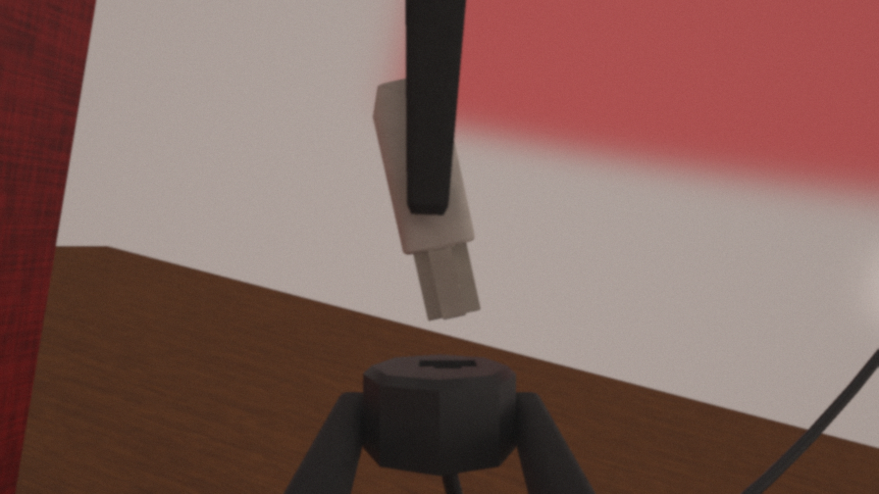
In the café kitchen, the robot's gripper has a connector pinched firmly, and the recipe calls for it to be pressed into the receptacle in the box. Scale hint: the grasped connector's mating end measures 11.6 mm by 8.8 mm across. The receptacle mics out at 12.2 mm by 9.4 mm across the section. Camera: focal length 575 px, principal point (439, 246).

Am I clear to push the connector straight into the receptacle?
No. Swing the connector's rear end 12.2 deg right and 6.0 deg to the far side, pivoting on its leading end. Shift the connector 1.5 mm left and 4.3 mm to the near side. Then guide it straight in.
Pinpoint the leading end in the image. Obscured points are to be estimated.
(454, 312)
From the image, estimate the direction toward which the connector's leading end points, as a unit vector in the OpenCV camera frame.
[0.21, 0.97, 0.08]
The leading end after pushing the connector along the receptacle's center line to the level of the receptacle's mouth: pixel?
(454, 359)
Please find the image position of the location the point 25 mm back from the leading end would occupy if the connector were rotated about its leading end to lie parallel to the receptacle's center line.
(454, 199)
